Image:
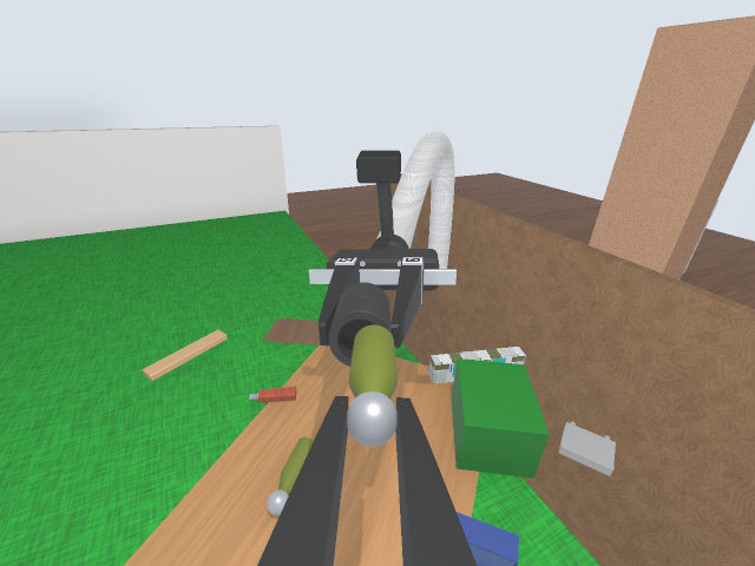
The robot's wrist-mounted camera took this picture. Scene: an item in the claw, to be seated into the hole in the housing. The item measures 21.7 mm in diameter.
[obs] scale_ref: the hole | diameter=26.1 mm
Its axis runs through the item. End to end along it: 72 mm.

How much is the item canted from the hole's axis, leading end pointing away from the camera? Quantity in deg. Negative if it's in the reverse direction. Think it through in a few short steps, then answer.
Leading end at [374, 342]
50 mm back along its center line: [372, 398]
If it were straight, that would be at [372, 398]
The difference has a component of 0.0 px towards the camera
At about 2.09 px/mm, that's 0.0 / 2.09 = 0.0 mm
Its tail end leans asin(0.0 / 50) = 0° that way
=> 0

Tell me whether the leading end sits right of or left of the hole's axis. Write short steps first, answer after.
Leading end at [374, 342], hole at [360, 340]
Gap along the axis ≈ 6.0 mm
Pushed straight in, it lands at [374, 337]
Its miss has a component of 13.6 px right
Scale that way ≈ 1.79 px/mm
Offset = 13.6 / 1.79 = 7.6 mm
=> Right

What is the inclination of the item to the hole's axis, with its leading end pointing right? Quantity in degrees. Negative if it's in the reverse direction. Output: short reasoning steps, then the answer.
Leading end at [374, 342]
50 mm back along its center line: [372, 398]
If it were straight, that would be at [372, 398]
The difference has a component of 0.0 px right
At about 2.44 px/mm, that's 0.0 / 2.44 = 0.0 mm
Its tail end leans asin(0.0 / 50) = 0° that way
=> 0

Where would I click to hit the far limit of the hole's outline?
[359, 361]
